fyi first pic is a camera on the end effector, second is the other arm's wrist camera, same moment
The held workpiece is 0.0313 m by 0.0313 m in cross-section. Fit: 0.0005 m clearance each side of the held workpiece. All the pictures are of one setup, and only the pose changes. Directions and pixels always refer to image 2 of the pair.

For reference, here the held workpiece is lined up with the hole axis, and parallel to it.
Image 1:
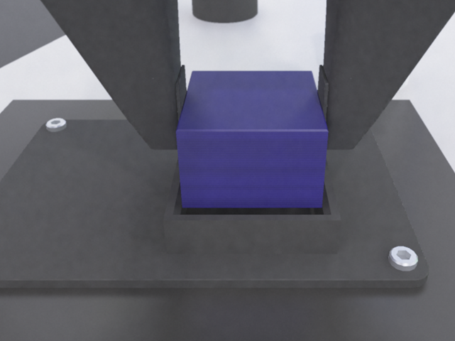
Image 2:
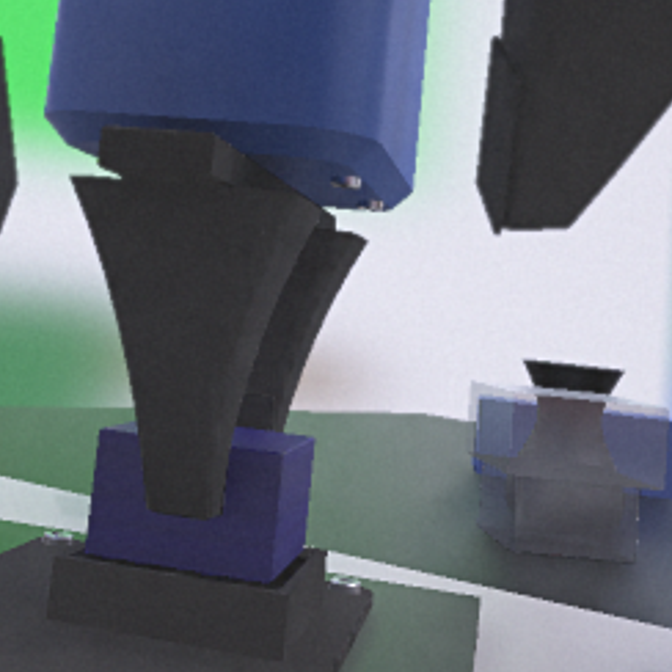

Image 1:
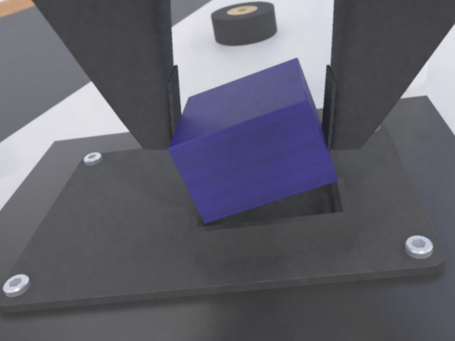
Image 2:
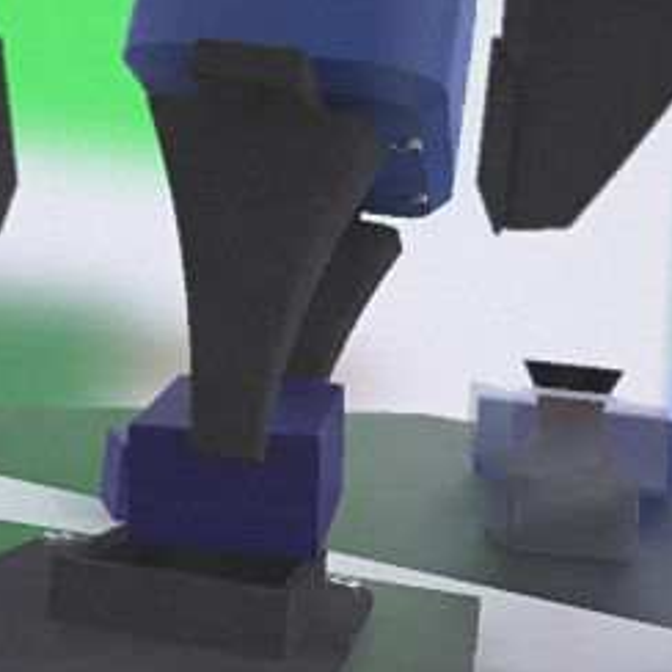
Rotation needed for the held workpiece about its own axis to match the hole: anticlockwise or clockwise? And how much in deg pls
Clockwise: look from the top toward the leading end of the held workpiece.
Clockwise, 1 degree
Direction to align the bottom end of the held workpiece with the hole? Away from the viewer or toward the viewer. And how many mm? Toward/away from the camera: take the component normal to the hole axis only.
0 mm
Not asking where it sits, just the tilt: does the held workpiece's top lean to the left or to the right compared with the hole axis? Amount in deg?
Left, 6 degrees
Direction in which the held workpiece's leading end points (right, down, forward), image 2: [0.00, 1.00, 0.08]

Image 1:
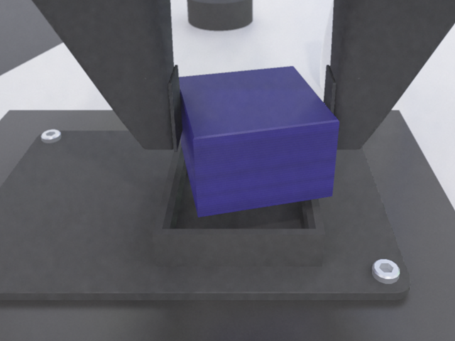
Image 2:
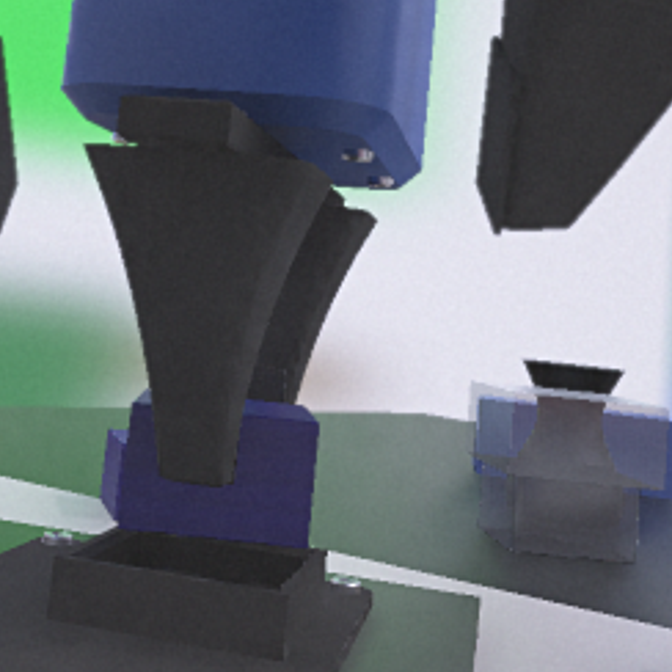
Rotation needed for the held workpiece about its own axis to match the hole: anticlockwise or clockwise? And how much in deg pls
Clockwise, 14 degrees
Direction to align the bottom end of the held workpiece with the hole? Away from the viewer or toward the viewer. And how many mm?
Toward, 2 mm
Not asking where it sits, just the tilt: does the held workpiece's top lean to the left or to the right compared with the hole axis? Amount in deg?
0 degrees
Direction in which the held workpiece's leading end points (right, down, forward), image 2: [-0.11, 0.99, -0.13]

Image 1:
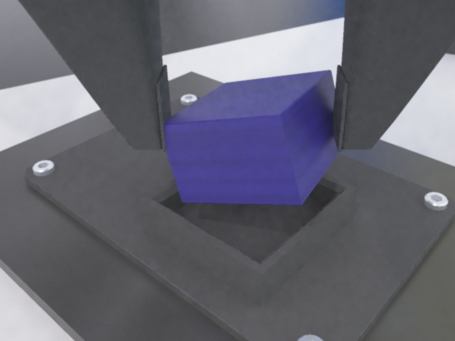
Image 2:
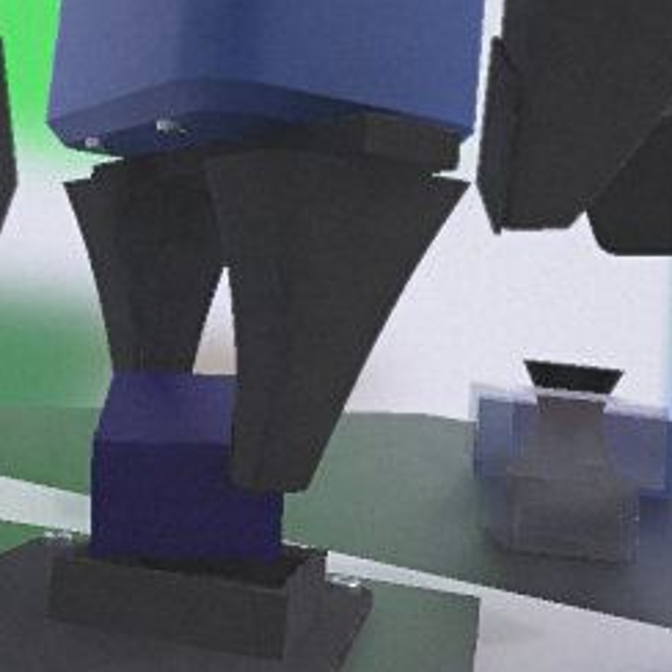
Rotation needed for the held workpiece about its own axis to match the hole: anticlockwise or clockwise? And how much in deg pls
Clockwise, 14 degrees
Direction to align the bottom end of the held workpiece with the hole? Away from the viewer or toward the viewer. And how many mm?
Toward, 4 mm
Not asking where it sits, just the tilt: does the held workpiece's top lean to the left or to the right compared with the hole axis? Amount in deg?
Left, 4 degrees
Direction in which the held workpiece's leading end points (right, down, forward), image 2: [-0.04, 0.98, 0.17]

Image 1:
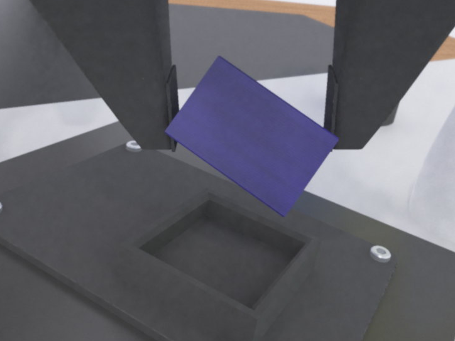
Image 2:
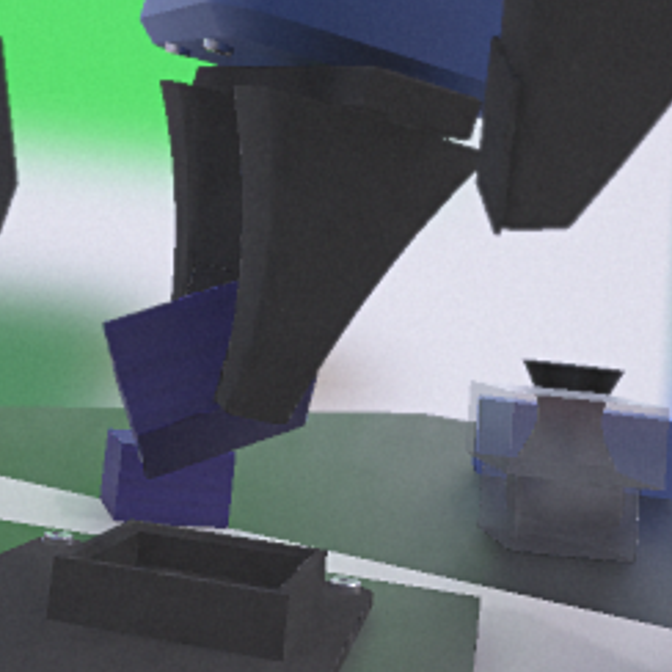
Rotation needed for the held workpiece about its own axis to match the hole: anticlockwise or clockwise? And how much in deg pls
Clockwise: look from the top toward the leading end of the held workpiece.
Clockwise, 17 degrees
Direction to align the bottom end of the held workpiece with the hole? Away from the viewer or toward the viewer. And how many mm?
Away, 2 mm
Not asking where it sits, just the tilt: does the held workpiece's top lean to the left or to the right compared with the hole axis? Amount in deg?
Left, 25 degrees
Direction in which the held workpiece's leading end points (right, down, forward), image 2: [0.33, 0.83, -0.44]

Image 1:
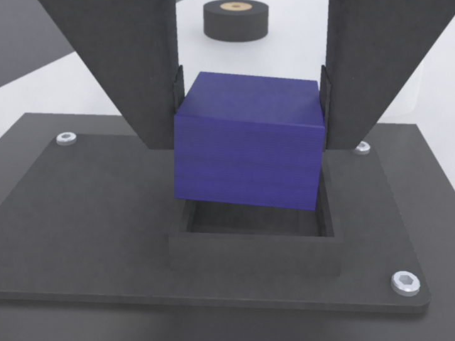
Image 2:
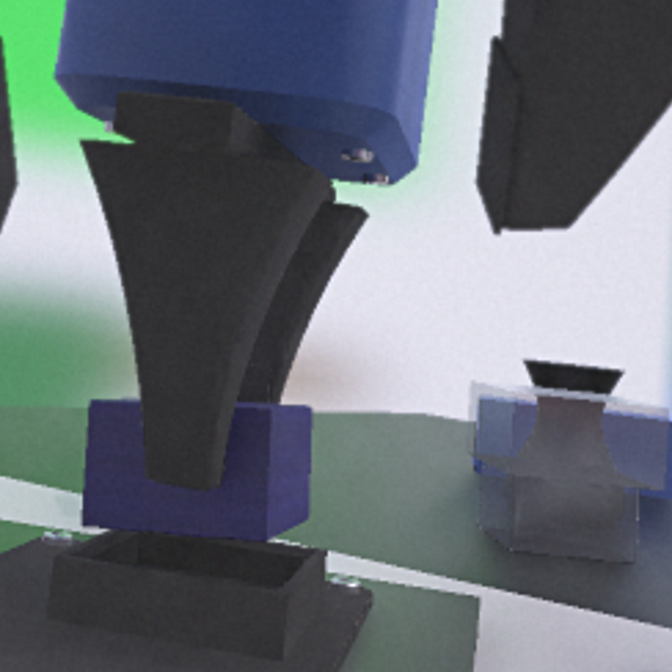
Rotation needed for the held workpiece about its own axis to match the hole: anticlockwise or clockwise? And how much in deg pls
Anticlockwise, 3 degrees
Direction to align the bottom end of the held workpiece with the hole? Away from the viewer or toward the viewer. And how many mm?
Away, 2 mm
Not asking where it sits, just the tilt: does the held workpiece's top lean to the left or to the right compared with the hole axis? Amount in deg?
Left, 4 degrees
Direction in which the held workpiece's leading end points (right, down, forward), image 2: [-0.04, 0.98, -0.18]
